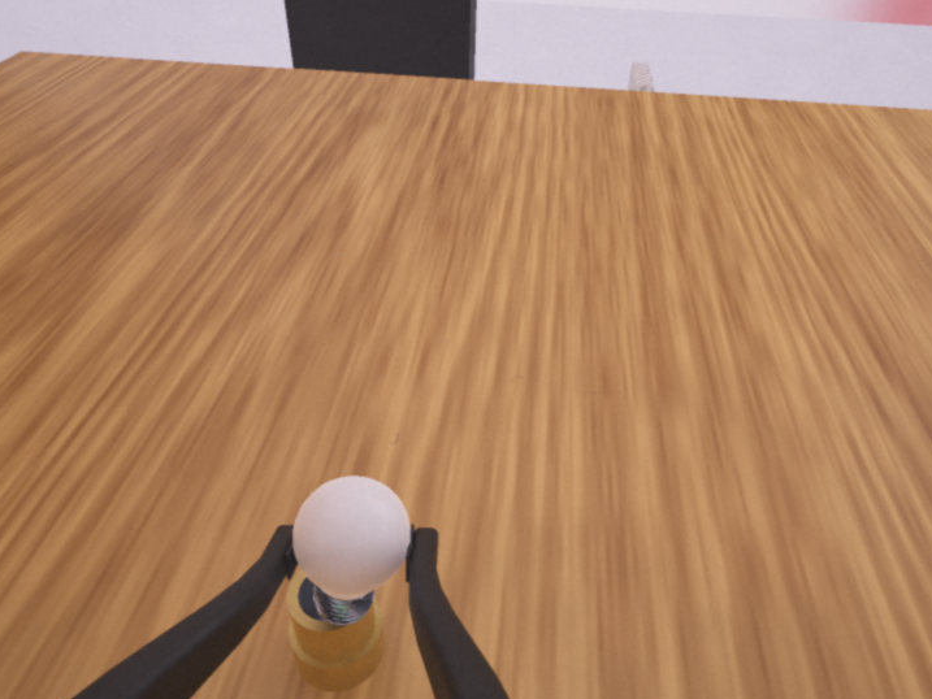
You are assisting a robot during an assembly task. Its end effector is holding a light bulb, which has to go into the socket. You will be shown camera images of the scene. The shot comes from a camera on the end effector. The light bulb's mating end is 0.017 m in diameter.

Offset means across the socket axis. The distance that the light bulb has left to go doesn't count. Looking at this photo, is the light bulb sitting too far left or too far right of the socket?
It's sitting too far right.

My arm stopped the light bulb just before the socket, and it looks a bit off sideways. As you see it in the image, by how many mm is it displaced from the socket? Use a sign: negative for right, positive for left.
-3.6 mm

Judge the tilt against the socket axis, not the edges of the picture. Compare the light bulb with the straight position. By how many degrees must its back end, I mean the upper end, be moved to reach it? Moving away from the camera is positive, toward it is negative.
+8°

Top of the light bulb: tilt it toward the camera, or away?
Away

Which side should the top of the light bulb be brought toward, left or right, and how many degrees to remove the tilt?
Left, 7°

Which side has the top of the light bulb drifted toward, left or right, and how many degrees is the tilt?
Right, 7°

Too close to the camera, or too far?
Too close.
